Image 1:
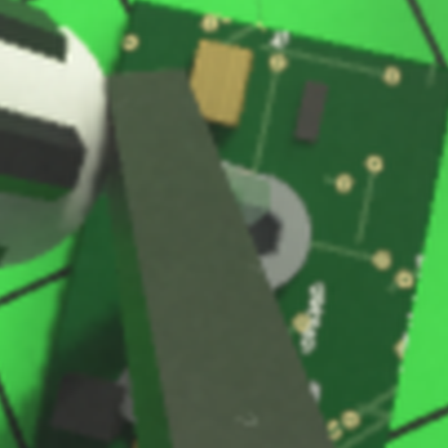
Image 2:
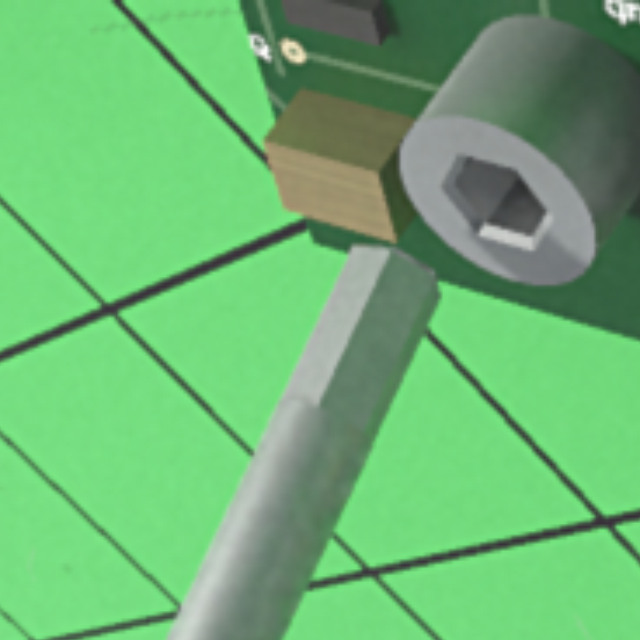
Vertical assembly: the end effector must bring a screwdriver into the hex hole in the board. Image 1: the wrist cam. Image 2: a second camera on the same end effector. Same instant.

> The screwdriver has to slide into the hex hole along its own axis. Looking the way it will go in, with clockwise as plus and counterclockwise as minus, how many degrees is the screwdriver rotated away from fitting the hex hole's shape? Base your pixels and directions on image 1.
-17°

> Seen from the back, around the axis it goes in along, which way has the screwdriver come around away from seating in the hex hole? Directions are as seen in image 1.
Counterclockwise

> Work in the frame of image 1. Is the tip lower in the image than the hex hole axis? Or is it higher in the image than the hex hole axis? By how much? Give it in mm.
Higher, 3.5 mm

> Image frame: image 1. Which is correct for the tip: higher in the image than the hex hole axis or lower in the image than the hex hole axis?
Higher

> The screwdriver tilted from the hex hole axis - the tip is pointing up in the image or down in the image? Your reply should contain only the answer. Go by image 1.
Down

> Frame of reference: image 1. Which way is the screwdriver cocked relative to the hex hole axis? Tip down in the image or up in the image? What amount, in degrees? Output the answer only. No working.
Down, 2 deg

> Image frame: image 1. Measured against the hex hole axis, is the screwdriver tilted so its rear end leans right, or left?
Left

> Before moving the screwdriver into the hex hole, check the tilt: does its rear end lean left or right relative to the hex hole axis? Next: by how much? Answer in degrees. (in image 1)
Left, 17 deg

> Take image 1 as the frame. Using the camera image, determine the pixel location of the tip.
(248, 197)

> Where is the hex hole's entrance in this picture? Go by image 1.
(252, 232)

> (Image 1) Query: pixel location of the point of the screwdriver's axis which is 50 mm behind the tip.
(51, 149)

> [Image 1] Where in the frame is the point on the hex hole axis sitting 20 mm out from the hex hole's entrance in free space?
(243, 227)

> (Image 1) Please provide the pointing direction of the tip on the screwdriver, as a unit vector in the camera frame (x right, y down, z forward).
[0.39, 0.26, 0.88]

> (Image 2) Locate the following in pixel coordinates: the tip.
(400, 265)

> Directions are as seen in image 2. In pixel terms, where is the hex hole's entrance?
(496, 202)

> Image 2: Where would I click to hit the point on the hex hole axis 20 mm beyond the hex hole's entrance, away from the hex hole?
(308, 465)

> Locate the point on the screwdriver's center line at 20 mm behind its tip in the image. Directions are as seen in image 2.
(250, 585)

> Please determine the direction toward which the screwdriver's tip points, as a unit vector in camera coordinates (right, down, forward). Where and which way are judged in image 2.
[0.42, -0.90, 0.09]

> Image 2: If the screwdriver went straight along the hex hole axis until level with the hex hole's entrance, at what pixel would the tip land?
(447, 200)

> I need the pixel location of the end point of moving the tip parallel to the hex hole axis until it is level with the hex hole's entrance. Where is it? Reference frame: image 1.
(251, 199)
